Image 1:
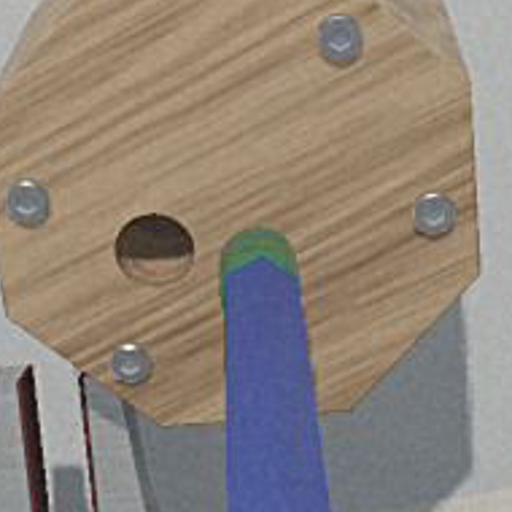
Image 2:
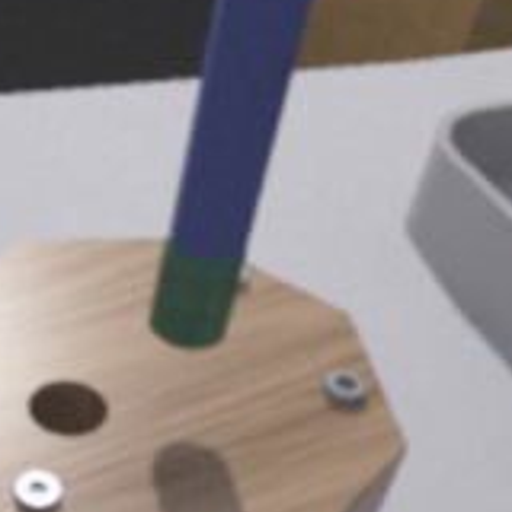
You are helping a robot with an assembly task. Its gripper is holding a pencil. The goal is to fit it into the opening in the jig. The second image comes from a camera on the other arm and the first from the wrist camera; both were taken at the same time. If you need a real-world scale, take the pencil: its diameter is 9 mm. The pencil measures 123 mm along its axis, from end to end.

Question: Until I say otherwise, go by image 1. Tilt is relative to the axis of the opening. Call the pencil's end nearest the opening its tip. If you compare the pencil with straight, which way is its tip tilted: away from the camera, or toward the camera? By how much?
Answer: Away from the camera, 6 degrees
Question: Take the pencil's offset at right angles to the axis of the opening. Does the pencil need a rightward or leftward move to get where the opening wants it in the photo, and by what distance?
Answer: Leftward, 12 mm
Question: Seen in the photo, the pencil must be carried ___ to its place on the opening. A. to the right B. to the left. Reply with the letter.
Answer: B
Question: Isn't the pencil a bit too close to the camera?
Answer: Yes
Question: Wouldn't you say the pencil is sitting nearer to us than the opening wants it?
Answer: Yes
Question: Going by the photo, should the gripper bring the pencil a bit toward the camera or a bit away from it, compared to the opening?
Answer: A bit away from the camera, 4 mm.
